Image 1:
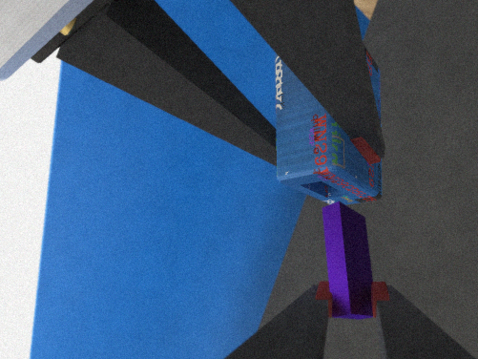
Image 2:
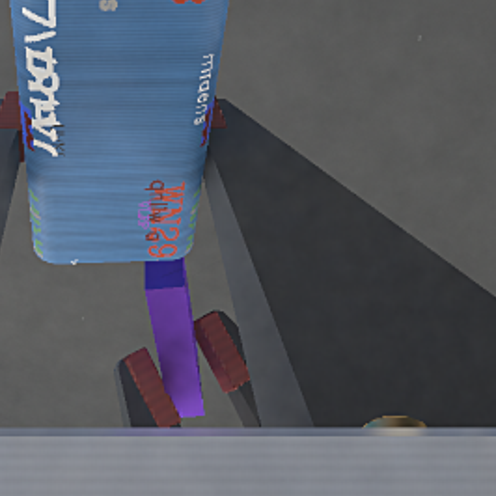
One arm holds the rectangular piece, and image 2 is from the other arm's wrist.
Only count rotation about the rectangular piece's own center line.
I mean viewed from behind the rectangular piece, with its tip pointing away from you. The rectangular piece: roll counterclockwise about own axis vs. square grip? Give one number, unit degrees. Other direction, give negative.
32
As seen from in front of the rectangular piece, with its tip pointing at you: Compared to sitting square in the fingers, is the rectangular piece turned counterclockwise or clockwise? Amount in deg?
Clockwise, 32 degrees
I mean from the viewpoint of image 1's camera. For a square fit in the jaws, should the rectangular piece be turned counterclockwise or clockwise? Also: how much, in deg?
Clockwise, 32 degrees
